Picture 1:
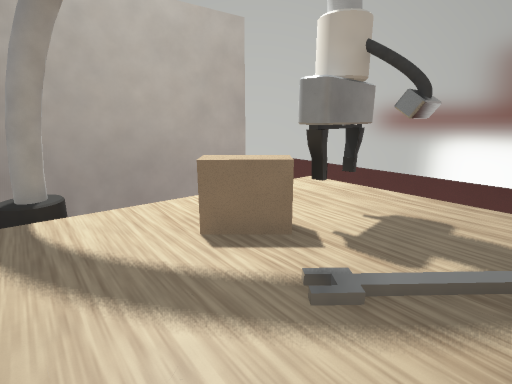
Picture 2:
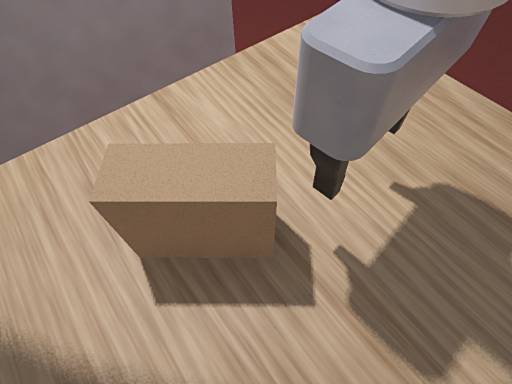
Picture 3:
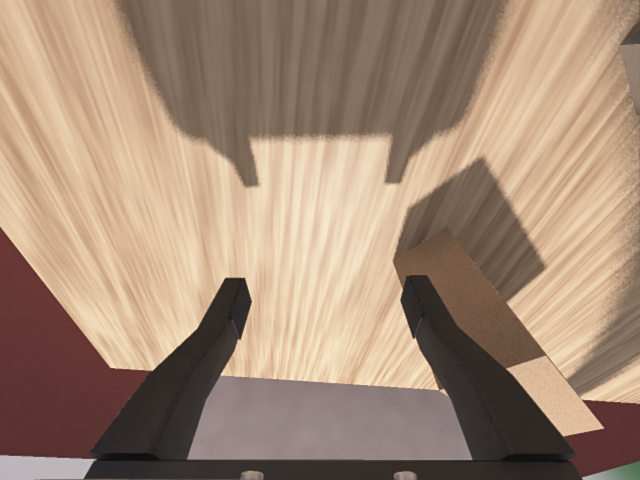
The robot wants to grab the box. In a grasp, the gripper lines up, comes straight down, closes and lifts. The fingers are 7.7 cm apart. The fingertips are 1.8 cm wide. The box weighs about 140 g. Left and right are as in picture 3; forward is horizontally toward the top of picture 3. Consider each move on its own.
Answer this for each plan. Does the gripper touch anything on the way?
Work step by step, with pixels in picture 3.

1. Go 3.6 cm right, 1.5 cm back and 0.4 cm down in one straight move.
Path of the gripper's tip: [325, 289] to [389, 302]
Height above the table: 6.7 cm to 6.3 cm
After 2.7 cm, a finger hits the box at [503, 369].
Answer: Yes

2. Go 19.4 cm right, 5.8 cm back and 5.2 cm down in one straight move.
Path of the gripper's tip: [325, 289] to [561, 290]
Height above the table: 6.7 cm to 1.5 cm
After 2.8 cm, a finger hits the box at [512, 366].
Answer: Yes
